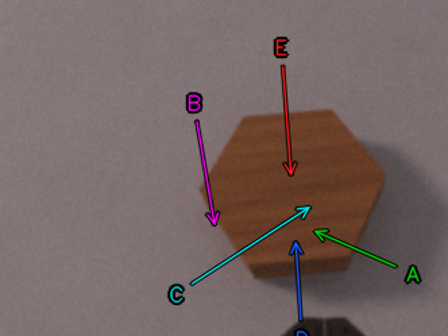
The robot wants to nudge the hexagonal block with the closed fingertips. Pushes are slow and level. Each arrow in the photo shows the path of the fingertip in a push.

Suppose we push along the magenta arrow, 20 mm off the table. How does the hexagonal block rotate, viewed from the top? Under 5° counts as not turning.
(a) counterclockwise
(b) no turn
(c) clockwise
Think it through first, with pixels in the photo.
The push goes from [196, 121] to [214, 224].
In the photo, it goes mostly down.
The center of mass is at [294, 192]. Projected to the push's height, it's at [293, 185].
The push's line passes left of the center of mass.
Pushing down, left of the center of mass, turns it counterclockwise.
Answer: a
